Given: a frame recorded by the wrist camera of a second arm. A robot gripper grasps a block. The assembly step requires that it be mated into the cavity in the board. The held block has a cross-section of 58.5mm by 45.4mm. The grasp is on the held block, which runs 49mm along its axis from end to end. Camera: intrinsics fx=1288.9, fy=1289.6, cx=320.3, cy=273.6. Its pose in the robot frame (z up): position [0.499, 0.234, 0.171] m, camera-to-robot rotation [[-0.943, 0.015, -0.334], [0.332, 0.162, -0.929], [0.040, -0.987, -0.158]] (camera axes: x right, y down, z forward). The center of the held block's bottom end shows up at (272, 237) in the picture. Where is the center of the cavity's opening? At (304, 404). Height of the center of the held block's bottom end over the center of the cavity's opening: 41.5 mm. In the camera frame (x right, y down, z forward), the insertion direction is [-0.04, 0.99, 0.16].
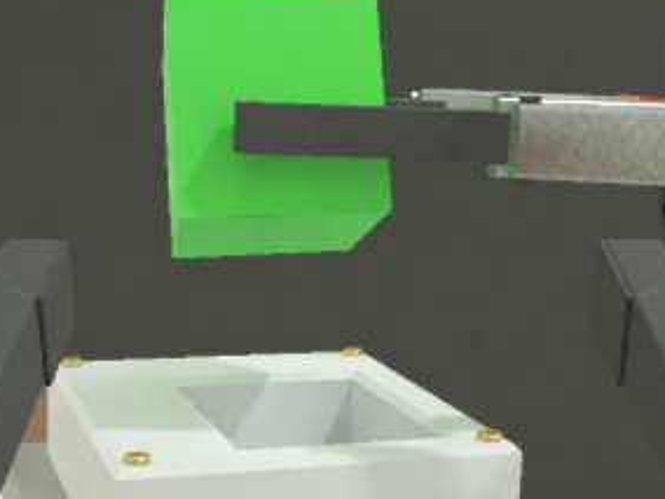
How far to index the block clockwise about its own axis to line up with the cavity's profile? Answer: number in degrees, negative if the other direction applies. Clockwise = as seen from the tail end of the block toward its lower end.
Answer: -12
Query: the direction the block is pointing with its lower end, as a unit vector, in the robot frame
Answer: [-0.01, 0.29, -0.96]
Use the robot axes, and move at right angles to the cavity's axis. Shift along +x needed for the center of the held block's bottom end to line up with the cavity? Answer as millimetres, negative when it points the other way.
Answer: -11
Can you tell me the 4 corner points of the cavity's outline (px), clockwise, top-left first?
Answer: (177, 379), (352, 371), (449, 434), (243, 447)
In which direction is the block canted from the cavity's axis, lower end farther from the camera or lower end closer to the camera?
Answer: Closer
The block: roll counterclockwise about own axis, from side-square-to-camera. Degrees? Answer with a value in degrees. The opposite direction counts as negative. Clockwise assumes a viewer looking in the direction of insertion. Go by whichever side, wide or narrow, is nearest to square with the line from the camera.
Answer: 6
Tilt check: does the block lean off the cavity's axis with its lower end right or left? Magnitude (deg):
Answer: 6° right
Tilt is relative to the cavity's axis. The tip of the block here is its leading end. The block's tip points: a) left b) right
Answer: b
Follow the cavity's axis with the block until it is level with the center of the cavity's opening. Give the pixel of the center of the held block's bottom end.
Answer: (266, 410)
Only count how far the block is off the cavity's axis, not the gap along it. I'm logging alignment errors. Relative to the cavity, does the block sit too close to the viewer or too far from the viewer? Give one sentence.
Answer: It sits too close to the viewer.
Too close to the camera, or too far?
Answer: Too close.
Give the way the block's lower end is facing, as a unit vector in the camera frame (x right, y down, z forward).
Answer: [0.06, 0.99, -0.11]
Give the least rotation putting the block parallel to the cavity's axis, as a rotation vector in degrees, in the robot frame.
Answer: [-17, 0, 0]
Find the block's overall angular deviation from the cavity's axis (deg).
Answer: 17
